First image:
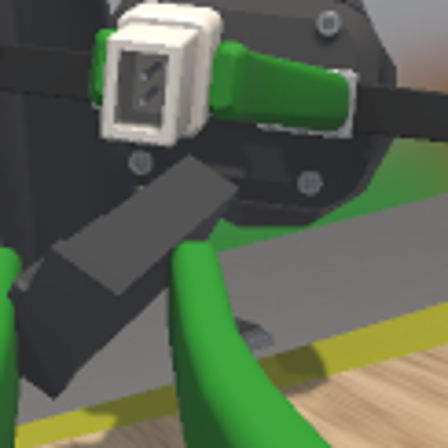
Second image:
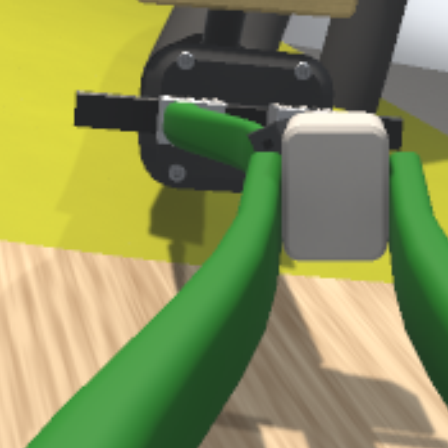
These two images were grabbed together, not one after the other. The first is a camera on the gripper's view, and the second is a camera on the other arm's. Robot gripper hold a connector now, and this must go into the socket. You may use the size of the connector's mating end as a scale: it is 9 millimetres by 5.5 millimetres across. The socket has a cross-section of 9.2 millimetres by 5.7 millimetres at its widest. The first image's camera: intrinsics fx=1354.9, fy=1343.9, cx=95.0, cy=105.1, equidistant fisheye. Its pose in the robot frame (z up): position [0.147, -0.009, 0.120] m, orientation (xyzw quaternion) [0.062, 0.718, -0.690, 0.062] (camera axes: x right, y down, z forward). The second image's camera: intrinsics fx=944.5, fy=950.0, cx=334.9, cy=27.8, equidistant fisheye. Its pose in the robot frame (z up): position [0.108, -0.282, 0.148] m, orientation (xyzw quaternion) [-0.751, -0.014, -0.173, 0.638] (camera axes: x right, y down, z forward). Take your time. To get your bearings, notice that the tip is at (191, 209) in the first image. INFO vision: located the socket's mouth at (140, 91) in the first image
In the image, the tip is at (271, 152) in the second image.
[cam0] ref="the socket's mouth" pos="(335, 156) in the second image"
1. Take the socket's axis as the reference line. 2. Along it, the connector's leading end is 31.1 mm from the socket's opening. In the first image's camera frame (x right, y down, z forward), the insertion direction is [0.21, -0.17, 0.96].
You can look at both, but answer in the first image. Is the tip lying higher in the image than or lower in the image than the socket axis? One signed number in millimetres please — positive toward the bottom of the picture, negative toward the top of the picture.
6
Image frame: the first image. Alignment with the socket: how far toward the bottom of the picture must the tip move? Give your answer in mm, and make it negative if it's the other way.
-6
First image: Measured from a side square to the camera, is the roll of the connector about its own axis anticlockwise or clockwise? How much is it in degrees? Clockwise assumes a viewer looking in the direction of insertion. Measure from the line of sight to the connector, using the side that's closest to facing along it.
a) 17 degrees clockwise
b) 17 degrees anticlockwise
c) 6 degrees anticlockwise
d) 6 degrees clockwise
b
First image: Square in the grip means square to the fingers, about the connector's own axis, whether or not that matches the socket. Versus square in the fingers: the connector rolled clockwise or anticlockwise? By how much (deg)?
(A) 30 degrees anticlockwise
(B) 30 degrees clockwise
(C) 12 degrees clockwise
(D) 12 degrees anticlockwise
B
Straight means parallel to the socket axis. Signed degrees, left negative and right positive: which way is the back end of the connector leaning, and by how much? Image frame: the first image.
-11°
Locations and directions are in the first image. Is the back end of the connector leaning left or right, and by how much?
Left, 11°
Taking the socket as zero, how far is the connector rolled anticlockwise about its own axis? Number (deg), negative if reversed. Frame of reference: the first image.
-25
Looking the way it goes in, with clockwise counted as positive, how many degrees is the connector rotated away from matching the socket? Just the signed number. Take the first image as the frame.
+25
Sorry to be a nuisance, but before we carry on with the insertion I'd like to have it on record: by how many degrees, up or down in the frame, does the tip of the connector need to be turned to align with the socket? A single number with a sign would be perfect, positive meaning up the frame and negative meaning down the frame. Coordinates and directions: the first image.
-3°
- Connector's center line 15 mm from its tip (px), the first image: (130, 260)
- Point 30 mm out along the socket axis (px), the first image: (83, 143)
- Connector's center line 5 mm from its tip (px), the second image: (278, 149)
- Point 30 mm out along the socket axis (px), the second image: (335, 125)
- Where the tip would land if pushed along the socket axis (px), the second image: (256, 189)
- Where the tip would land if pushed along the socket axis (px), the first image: (230, 142)
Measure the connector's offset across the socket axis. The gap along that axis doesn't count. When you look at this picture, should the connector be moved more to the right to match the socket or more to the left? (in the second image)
right
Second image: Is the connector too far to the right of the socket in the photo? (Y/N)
N
